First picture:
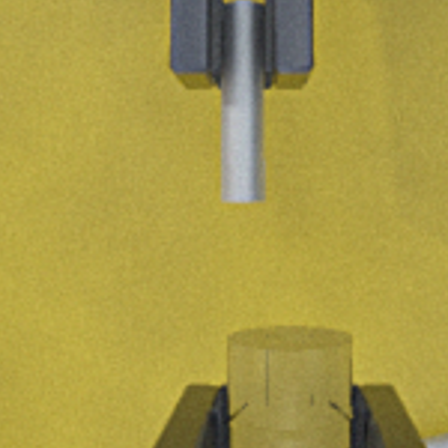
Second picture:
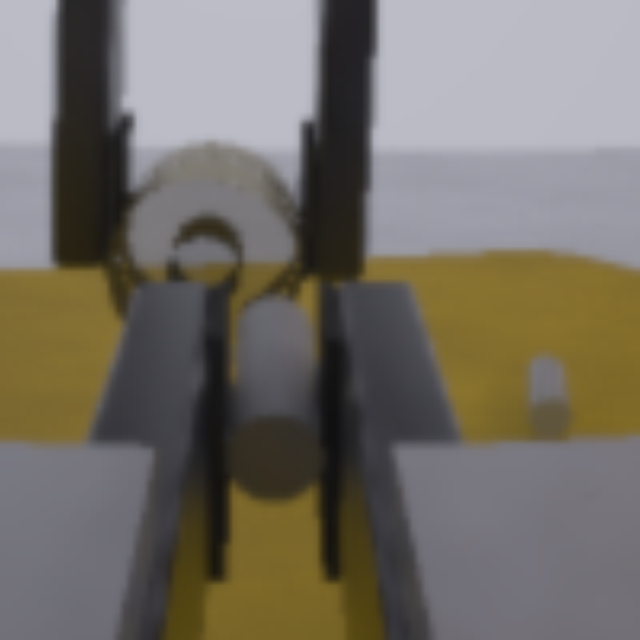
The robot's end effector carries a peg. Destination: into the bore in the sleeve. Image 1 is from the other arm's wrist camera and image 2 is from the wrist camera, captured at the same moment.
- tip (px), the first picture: (243, 201)
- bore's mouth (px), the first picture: (289, 337)
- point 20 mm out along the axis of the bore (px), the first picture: (289, 218)
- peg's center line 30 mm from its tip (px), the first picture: (243, 24)
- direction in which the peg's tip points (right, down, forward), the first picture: [0.00, 1.00, 0.00]
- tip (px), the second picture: (274, 333)
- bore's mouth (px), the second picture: (203, 274)
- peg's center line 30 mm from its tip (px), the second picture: (274, 444)
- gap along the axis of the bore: 23 mm
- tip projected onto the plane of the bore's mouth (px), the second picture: (274, 273)
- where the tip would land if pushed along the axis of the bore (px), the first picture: (244, 337)
